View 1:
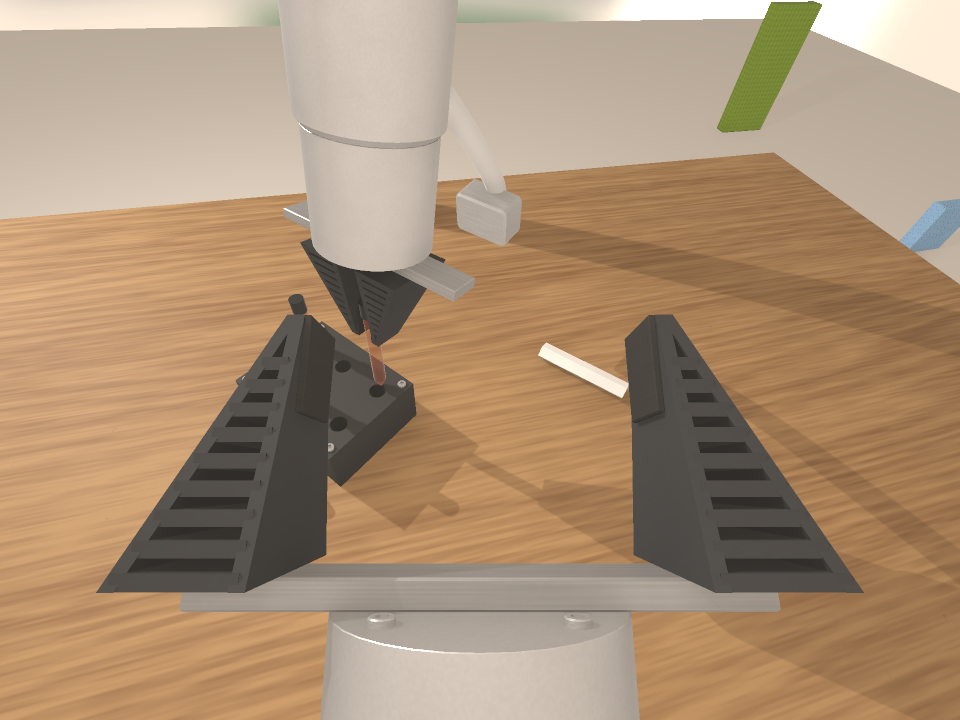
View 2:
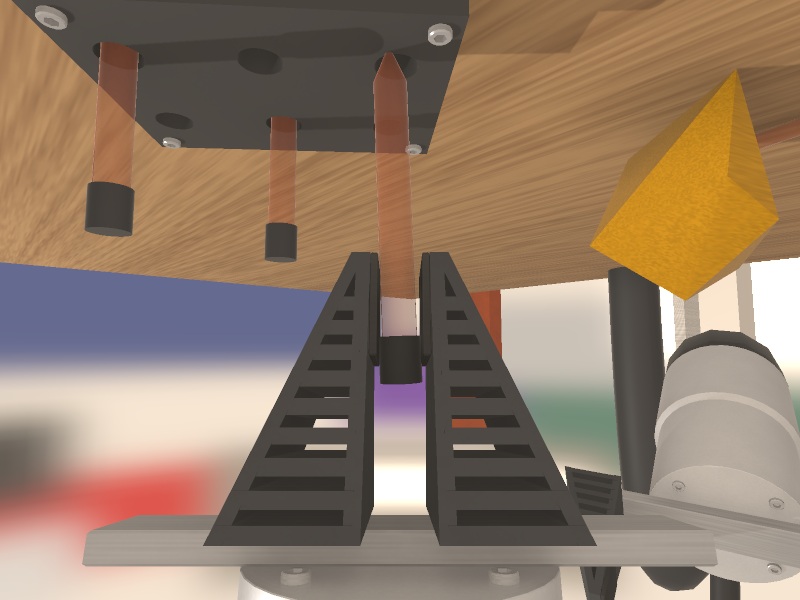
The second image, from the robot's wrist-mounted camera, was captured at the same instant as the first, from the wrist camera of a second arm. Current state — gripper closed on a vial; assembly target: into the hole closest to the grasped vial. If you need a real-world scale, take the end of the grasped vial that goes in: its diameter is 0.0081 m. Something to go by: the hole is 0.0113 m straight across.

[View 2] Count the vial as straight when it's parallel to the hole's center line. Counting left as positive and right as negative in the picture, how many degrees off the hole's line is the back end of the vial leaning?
-2°
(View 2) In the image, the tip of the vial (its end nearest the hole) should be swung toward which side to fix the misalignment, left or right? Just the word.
right
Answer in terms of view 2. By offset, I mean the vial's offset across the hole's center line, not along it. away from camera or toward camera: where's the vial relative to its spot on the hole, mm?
toward camera, 5.7 mm
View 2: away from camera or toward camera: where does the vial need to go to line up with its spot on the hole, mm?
away from camera, 5.7 mm
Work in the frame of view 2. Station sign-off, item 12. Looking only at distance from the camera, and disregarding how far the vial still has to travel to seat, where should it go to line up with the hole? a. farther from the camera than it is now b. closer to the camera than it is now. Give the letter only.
a
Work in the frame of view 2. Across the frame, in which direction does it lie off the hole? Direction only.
left
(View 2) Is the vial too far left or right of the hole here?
left
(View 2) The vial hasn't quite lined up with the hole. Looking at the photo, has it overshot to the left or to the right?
It has overshot to the left.
